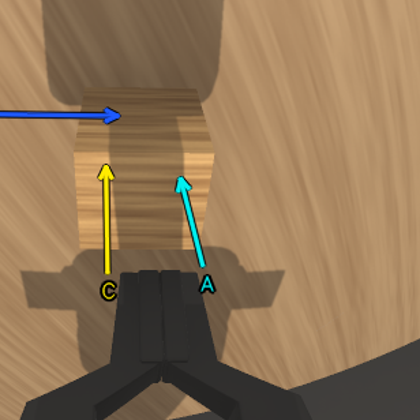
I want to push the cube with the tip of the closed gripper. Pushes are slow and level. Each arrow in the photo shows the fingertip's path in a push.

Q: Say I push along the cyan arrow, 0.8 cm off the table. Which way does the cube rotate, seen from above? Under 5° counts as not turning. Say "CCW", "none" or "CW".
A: CCW

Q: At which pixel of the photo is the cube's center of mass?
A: (140, 166)

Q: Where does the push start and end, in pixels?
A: From (202, 265) to (180, 179)
